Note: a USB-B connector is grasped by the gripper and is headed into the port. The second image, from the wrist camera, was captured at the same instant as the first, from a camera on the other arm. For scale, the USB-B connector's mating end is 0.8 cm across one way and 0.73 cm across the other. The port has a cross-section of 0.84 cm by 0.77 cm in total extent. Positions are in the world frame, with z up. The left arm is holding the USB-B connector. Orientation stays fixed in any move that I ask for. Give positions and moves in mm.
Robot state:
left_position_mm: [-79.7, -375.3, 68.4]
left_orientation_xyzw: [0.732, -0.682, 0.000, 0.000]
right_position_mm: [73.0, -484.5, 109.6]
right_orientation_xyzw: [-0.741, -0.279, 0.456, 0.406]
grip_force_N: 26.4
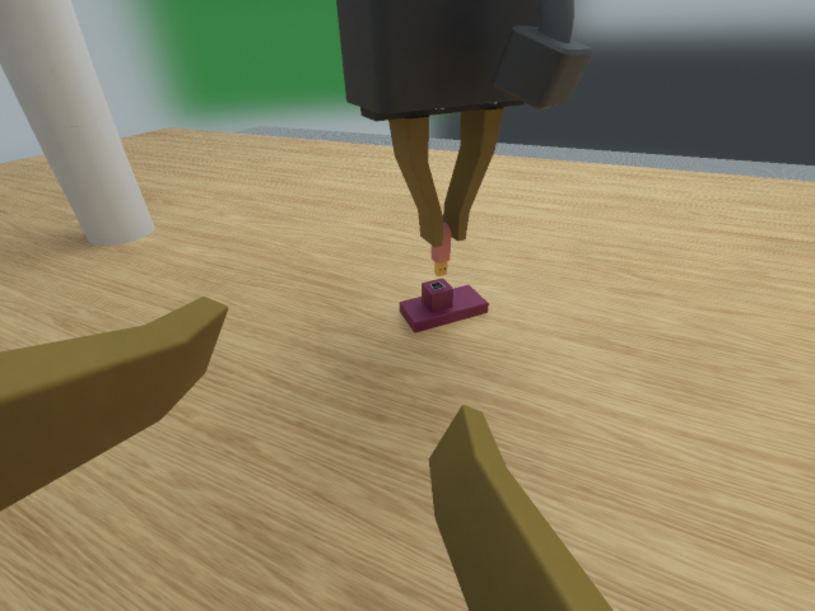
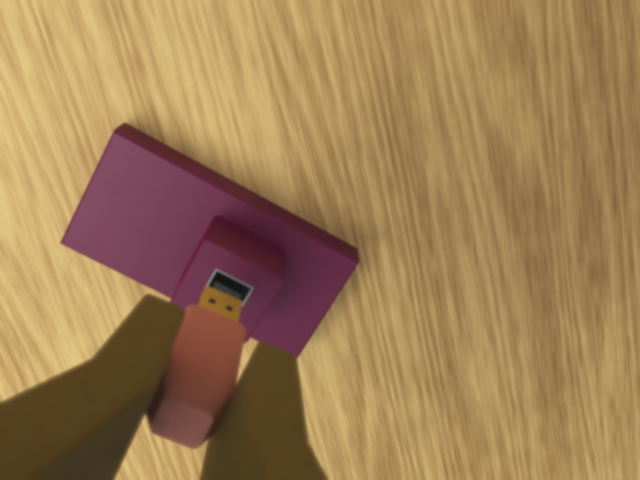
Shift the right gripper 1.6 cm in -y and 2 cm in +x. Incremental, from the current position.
[20.0, -16.0, 0.0]
